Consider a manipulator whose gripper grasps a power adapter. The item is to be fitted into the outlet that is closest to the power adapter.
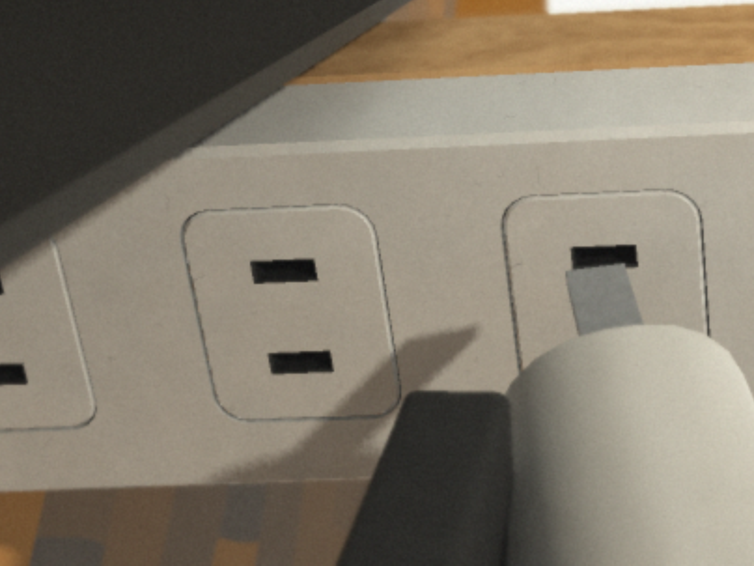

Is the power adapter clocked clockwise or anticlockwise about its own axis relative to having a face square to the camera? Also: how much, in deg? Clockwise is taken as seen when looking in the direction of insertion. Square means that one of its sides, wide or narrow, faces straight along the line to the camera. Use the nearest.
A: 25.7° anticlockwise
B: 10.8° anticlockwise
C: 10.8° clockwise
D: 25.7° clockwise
C

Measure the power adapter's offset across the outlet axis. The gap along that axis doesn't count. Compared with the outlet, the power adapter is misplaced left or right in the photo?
Left

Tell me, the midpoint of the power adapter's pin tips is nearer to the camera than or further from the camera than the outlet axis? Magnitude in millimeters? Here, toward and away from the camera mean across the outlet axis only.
5.4 mm nearer

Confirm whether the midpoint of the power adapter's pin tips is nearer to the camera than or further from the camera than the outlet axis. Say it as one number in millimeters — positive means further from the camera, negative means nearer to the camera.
-5.4

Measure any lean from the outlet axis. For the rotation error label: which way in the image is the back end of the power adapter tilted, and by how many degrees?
Right, 15.4°

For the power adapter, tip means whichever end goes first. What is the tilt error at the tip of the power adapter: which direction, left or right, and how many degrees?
Left, 15.4°

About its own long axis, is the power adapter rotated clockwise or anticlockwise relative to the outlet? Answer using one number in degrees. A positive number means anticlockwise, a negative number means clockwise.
-3.8

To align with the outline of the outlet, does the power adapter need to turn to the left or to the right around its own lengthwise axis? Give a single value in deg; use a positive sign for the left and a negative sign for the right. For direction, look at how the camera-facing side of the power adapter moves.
3.8

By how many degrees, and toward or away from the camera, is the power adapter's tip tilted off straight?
1.9 degrees, toward the camera.

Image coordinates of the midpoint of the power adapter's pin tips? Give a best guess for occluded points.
(595, 320)

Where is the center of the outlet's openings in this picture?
(608, 304)

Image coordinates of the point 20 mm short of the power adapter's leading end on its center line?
(629, 449)

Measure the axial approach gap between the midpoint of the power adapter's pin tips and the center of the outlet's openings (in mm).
12.2

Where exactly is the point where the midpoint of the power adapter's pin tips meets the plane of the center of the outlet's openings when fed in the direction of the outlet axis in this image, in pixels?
(606, 263)

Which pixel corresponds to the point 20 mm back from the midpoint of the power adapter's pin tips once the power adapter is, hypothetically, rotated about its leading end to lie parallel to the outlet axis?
(573, 439)

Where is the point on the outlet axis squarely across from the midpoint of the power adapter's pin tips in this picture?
(598, 363)
